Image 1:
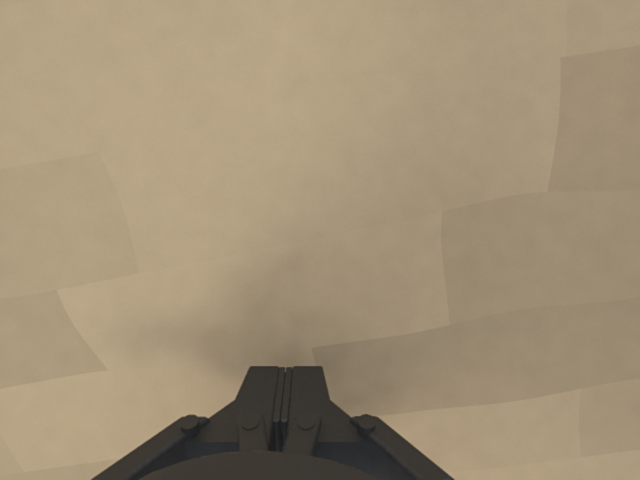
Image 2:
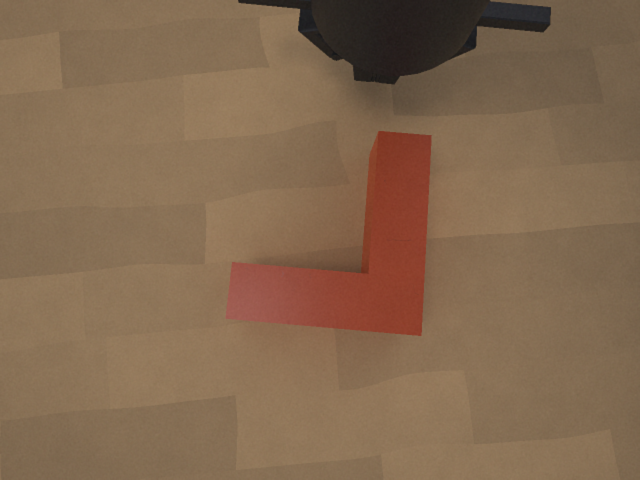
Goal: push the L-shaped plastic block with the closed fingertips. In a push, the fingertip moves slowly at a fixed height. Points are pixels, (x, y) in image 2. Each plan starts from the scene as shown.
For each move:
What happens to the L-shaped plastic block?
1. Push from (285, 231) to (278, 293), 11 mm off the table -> It slides, and turns counterclockwise by about 15° (seen from above).
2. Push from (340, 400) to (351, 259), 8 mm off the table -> It slides along with almost no turn.
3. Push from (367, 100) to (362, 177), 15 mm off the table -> It slides along with almost no turn.
